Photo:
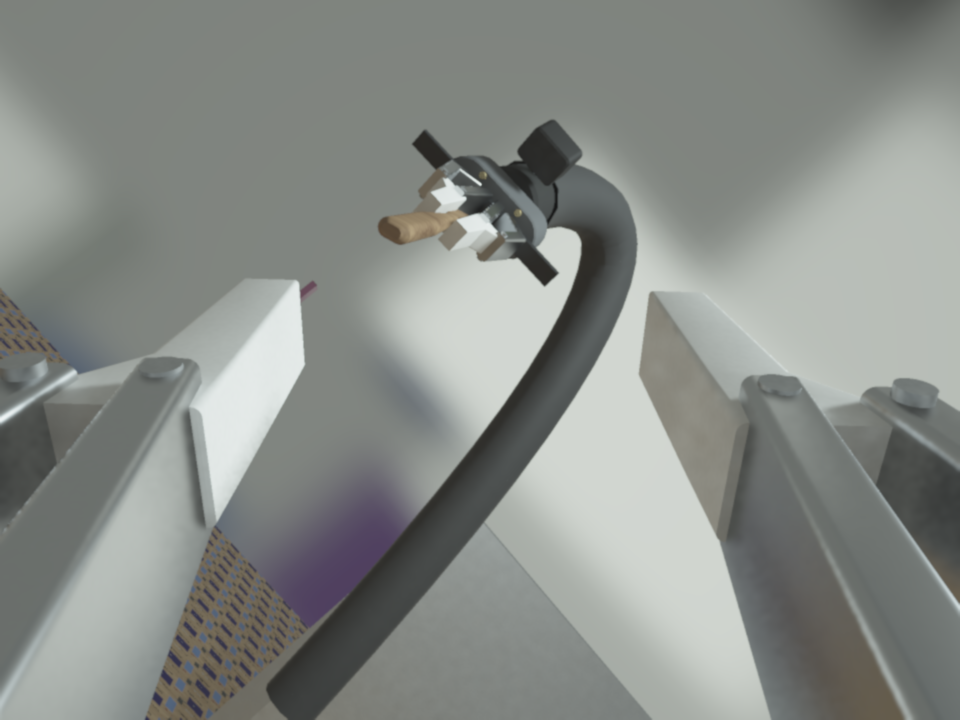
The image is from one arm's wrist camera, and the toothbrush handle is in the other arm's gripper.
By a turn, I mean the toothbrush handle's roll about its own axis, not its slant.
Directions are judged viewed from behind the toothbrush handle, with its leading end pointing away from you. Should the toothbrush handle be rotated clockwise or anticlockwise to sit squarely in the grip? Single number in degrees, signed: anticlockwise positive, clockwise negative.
19
